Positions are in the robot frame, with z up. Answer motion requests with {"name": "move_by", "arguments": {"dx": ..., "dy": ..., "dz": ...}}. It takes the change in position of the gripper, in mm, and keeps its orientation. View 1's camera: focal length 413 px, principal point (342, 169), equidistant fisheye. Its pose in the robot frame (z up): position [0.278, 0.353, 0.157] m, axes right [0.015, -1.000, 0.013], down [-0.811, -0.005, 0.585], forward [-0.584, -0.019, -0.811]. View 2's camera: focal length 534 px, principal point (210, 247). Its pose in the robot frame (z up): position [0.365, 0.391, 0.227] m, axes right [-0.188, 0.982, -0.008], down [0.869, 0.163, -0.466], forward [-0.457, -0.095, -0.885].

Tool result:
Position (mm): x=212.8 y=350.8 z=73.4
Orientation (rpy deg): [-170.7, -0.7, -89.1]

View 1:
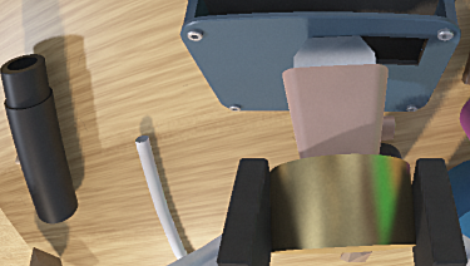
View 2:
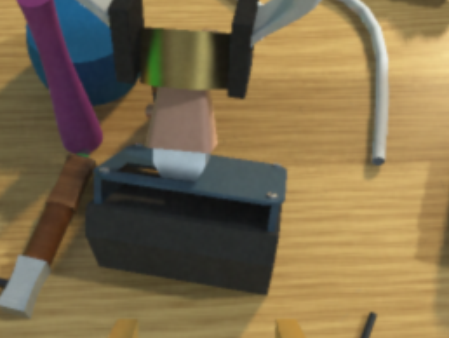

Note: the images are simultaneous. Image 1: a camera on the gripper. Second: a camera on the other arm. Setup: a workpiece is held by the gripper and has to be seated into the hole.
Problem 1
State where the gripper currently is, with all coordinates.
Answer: x=212.8 y=350.8 z=73.4
